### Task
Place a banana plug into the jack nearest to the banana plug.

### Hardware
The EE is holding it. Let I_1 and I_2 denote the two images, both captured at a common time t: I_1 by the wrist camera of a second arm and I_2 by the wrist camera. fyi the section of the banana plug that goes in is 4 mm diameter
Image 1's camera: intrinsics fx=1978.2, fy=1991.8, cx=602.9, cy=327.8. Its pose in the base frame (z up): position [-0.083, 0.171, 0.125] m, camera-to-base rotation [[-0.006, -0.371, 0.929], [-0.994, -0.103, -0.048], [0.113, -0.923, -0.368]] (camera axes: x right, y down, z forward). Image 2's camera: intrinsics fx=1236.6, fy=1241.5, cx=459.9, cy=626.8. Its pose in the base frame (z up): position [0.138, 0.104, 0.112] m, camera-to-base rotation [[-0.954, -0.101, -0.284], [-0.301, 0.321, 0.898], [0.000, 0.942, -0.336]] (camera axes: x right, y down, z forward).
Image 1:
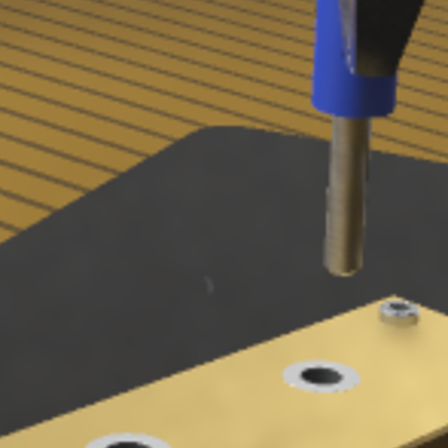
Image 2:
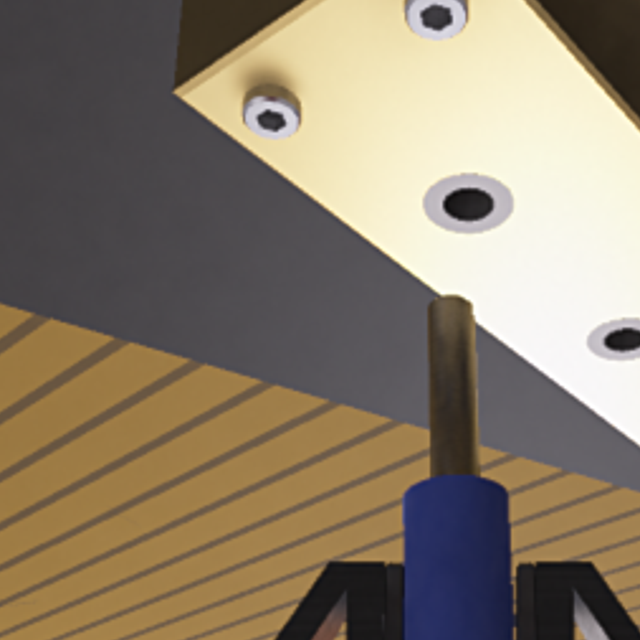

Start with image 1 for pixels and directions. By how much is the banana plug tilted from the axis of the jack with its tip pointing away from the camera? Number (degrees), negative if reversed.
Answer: 2
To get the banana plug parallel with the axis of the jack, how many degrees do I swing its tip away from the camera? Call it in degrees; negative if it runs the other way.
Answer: -2
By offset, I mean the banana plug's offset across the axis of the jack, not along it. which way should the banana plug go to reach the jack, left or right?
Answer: left
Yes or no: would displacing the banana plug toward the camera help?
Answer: Yes
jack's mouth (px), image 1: (321, 376)
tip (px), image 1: (342, 270)
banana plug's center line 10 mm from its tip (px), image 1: (348, 180)
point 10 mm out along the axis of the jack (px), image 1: (327, 288)
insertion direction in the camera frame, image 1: [-0.11, 0.92, 0.37]
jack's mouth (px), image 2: (468, 204)
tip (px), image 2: (450, 302)
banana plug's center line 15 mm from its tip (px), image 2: (455, 464)
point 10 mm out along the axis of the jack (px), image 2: (468, 301)
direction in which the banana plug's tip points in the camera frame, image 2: [-0.03, -0.94, 0.33]
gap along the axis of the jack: 11 mm
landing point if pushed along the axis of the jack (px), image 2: (451, 190)
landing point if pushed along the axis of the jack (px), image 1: (335, 370)
